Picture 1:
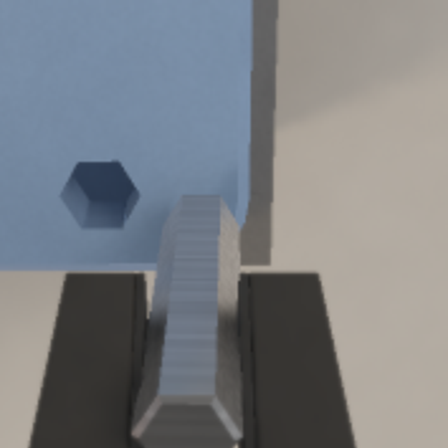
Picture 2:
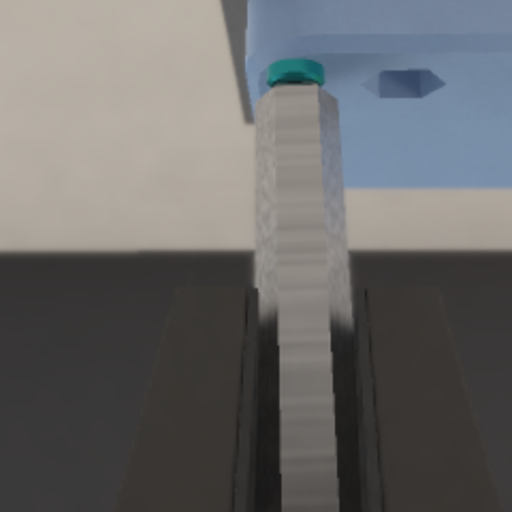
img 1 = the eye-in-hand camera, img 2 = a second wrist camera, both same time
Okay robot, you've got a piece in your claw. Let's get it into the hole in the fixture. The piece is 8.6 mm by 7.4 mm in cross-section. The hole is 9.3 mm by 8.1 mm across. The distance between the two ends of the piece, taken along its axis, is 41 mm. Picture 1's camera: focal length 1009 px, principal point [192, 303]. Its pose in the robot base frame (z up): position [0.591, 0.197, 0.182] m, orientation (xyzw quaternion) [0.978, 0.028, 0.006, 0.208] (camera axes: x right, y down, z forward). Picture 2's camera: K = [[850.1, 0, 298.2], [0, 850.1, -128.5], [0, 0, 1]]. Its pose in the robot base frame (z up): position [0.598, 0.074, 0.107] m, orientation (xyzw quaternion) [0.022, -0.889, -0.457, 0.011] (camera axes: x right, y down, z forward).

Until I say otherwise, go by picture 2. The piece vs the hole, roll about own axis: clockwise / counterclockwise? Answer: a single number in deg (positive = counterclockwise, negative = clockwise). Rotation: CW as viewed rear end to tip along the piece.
0
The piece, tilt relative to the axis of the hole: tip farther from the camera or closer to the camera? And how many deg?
4 degrees farther
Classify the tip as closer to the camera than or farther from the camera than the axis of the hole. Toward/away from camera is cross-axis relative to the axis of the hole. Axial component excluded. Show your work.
Picture 2: tip at [296, 96], hole at [403, 84]
Picture 1: tip at [201, 224], hole at [100, 195]
Let g be the gap along the axis, d the offset away from picture 2's camera, and s the offset to the right in picture 2
s ≈ -11.3 mm
In picture 2 it looks 0.7 mm out along the axis: 0.93 g + 0.36 d + 0.02 s = 0.7
In picture 1 it looks 0.0 mm out along the axis: 0.32 g - 0.89 d + 0.32 s = 0.0
Solving: g = 2.3 mm, d = -3.3 mm
Answer: closer
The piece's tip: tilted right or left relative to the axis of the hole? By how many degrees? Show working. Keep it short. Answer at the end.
Tip at [296, 96]
30 mm back along its center line: [308, 444]
If it were straight, that would be at [295, 446]
The difference has a component of 14.1 px right
At about 12.16 px/mm, that's 14.1 / 12.16 = 1.2 mm
Its rear end leans asin(1.2 / 30) = 2° that way, so its tip points left
Answer: 2 degrees left
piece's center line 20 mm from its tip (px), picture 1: [195, 307]
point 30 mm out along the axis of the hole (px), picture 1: [71, 303]
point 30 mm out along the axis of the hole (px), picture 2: [427, 415]
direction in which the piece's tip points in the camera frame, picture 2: [-0.03, -0.77, 0.63]
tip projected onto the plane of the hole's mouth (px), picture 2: [296, 75]
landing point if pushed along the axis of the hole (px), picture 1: [201, 217]
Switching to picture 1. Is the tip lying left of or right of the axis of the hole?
right
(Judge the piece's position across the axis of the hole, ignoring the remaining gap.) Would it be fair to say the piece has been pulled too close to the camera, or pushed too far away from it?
pushed
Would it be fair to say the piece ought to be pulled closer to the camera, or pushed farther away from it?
pulled
